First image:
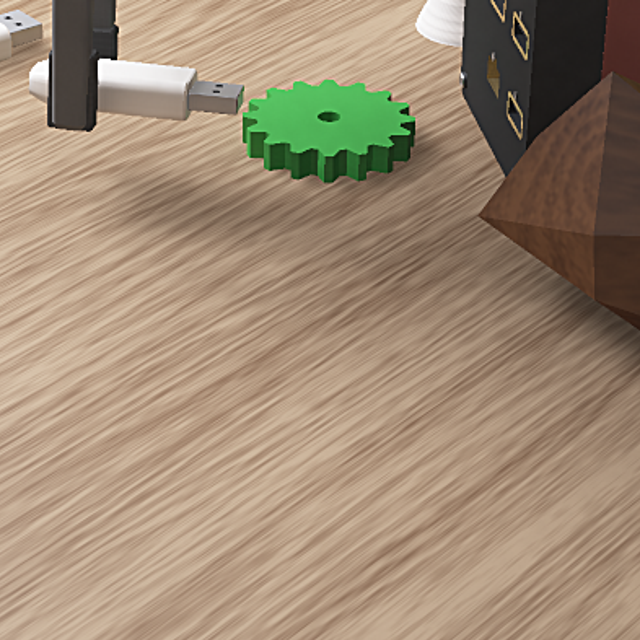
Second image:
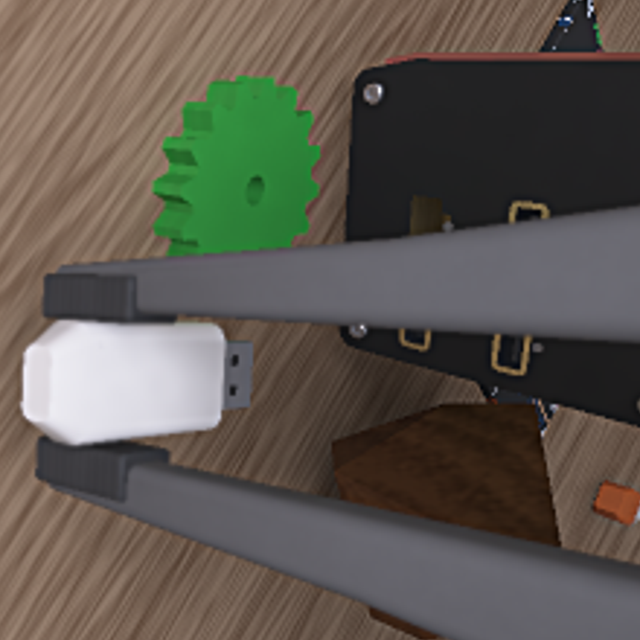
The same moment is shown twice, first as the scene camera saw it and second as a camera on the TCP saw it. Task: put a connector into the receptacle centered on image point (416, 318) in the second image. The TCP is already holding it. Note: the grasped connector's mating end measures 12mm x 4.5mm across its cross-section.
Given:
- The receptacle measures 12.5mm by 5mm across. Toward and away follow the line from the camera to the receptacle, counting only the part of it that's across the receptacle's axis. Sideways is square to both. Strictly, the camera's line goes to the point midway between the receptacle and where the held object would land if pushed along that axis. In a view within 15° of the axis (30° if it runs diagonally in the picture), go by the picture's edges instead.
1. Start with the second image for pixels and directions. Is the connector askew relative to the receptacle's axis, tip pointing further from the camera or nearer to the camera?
Further
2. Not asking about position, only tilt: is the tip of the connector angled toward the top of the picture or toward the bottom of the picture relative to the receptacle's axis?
Down
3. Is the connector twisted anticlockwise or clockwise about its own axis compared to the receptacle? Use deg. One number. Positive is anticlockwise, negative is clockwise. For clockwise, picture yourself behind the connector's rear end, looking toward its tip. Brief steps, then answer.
Across its tip, its midline runs from (240, 406) to (243, 340)
Matched to the receptacle, that would run from (235, 404) to (248, 341)
So it's rolled about 10° anticlockwise
Answer: 10
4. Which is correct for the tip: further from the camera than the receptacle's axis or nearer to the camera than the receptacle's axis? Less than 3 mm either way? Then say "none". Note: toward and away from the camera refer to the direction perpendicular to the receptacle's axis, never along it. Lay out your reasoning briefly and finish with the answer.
The second image: tip at (242, 373), receptacle at (416, 318)
The first image: tip at (240, 100), receptacle at (515, 115)
Let g be the gap along the axis, d the offset away from the second image's camera, and s the offset downward in the second image
s ≈ -5.2 mm
In the second image it looks 30.2 mm out along the axis: 0.56 g + 0.83 d + 0.02 s = 30.2
In the first image it looks 66.7 mm out along the axis: 0.97 g - 0.04 d - 0.25 s = 66.7
Solving: g = 67.1 mm, d = -8.7 mm
Answer: Nearer
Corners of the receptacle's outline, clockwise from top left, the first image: (509, 95), (522, 117), (520, 135), (508, 113)
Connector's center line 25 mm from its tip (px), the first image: (139, 89)
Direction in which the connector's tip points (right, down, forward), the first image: [0.99, 0.11, -0.02]
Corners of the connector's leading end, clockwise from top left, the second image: (233, 339), (254, 341), (250, 407), (230, 404)
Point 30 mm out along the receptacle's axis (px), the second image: (340, 356)
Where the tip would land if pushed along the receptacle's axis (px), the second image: (436, 283)
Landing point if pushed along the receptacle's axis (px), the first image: (506, 84)
